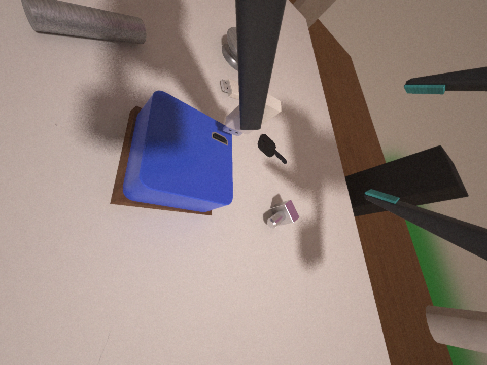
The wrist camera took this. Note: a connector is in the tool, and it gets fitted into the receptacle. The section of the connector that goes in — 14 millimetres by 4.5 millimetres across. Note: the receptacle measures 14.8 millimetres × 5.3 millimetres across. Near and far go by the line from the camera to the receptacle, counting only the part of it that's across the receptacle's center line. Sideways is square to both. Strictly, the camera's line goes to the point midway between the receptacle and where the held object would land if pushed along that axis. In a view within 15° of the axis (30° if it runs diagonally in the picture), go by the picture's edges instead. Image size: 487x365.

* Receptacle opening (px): (219, 138)
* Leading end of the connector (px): (230, 131)
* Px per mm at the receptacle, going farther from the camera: 0.8
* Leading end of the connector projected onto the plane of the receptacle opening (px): (219, 138)

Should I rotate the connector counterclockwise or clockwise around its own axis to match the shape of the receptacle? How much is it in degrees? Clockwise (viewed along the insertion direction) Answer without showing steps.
Clockwise, 0.6°

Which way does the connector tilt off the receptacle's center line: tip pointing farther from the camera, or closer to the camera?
Farther

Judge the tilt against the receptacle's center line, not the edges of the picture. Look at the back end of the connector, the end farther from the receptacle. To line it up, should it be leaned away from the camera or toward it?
Away
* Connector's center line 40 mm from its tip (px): (265, 103)
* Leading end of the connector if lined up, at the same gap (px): (230, 131)
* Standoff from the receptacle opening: 13.0 mm
